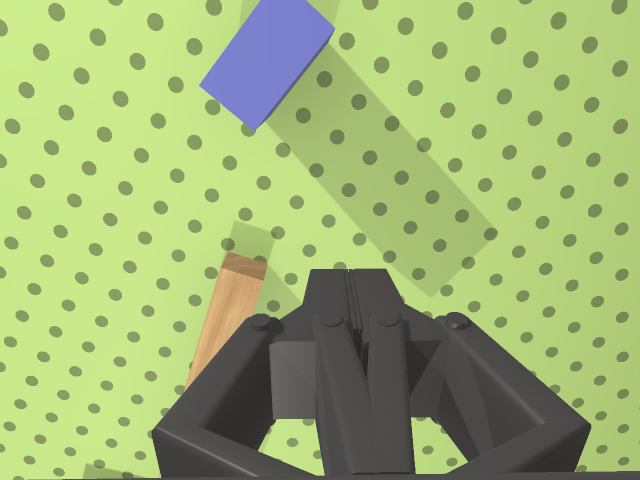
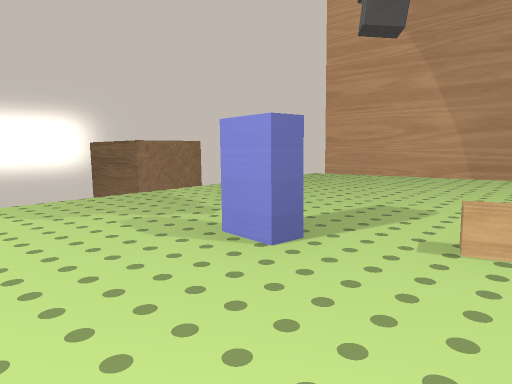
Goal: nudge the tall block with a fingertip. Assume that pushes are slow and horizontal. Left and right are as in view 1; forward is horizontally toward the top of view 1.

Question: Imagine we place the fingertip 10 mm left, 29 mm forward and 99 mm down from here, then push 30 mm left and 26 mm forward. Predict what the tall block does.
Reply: It slides, and turns clockwise by about 50° (seen from above).

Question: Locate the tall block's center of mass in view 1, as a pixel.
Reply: (273, 60)
